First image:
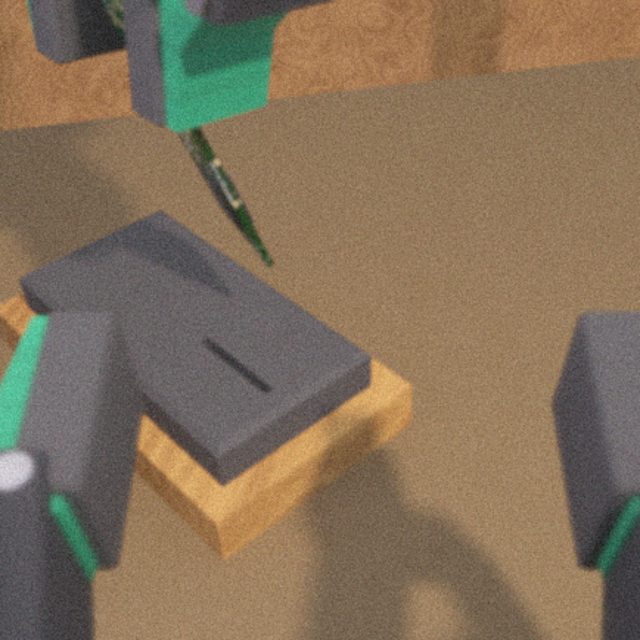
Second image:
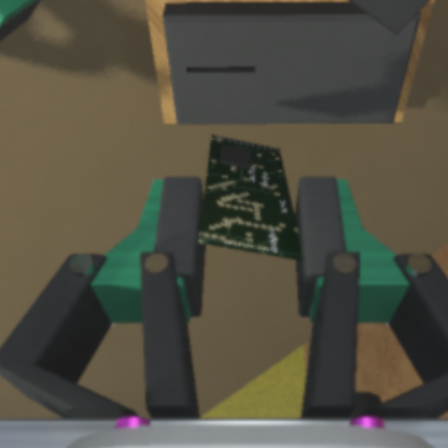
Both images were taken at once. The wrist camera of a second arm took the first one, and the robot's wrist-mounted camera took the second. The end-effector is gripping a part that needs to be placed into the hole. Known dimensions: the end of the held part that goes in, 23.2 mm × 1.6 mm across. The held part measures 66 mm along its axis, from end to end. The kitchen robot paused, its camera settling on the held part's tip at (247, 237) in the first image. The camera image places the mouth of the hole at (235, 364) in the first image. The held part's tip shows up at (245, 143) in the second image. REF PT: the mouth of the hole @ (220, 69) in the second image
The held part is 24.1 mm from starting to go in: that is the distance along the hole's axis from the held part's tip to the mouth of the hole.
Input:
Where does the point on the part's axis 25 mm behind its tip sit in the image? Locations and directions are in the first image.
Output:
(201, 155)

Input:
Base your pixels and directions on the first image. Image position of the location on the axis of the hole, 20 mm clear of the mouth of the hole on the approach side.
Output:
(225, 295)

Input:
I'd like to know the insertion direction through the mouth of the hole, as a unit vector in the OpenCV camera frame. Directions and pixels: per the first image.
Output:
[0.03, 0.73, 0.68]

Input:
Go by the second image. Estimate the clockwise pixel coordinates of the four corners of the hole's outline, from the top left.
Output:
(186, 66), (255, 66), (255, 72), (186, 73)

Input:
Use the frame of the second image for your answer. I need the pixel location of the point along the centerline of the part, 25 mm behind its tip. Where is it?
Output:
(247, 173)

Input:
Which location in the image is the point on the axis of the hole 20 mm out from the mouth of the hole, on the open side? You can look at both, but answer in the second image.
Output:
(218, 103)

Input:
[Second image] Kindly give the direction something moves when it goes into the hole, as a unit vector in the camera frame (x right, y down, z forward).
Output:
[-0.01, -0.72, 0.70]

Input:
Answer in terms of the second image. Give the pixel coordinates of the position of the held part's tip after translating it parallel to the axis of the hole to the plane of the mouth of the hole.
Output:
(245, 101)

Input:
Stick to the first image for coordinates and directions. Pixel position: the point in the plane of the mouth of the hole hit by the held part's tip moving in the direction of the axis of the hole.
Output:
(257, 320)

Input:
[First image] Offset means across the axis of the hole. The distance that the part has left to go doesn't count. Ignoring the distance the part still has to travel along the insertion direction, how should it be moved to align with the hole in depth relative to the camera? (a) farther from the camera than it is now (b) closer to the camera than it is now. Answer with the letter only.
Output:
b

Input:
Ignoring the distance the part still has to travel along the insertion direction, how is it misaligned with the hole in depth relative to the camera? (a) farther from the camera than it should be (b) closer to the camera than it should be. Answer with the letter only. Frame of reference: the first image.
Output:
a

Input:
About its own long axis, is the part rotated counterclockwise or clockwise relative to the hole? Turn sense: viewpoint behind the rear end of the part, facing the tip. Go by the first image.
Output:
Clockwise

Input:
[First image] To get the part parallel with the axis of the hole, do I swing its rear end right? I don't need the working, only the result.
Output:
Yes

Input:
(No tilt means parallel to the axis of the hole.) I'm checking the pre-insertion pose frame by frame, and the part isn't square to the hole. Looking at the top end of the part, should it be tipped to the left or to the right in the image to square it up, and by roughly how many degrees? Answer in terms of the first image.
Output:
To the right, about 17°

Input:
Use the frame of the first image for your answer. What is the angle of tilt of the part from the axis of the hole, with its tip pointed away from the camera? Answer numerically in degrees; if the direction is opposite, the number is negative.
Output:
10

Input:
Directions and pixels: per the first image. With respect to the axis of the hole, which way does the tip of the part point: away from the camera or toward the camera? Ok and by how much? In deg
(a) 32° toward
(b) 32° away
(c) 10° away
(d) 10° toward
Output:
c

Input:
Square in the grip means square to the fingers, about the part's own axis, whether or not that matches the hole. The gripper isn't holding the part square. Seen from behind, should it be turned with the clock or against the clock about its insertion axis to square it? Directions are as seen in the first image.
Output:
It should be turned against the clock.

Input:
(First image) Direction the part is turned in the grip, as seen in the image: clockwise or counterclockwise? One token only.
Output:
clockwise

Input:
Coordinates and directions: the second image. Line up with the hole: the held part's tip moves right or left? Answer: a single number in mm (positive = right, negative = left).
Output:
-9

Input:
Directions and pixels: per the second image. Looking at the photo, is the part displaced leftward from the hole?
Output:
No

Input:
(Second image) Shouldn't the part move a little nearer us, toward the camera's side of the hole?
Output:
Yes
